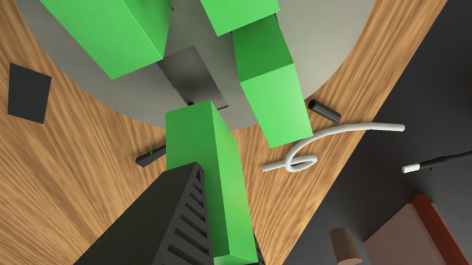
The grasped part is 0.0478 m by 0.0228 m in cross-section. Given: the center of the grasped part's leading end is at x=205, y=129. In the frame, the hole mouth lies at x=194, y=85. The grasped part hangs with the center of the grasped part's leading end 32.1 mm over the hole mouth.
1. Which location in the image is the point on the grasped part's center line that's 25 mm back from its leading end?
x=210, y=172

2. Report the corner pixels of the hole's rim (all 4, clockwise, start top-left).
x=154, y=61, x=194, y=45, x=228, y=106, x=195, y=118

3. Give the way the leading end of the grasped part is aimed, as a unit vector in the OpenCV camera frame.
[-0.14, -0.84, 0.52]

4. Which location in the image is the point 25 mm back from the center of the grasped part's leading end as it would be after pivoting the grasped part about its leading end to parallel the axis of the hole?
x=206, y=168

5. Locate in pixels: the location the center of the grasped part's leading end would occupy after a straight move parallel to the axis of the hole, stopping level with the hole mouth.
x=205, y=91

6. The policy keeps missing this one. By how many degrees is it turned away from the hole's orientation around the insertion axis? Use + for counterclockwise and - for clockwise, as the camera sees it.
-4°

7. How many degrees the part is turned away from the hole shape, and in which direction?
4° clockwise

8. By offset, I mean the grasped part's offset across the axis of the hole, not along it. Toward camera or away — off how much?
4.3 mm away from the camera.

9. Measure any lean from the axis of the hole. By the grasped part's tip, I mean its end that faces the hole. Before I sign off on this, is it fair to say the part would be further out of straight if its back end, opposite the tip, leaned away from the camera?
Yes

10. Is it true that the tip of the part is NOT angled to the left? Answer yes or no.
no

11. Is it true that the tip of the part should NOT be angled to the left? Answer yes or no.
yes

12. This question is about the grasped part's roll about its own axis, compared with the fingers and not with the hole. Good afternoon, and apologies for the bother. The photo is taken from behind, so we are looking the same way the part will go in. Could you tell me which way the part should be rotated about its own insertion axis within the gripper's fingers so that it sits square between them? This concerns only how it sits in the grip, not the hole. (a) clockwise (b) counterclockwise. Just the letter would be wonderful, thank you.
b

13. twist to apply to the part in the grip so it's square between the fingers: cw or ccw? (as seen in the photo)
ccw
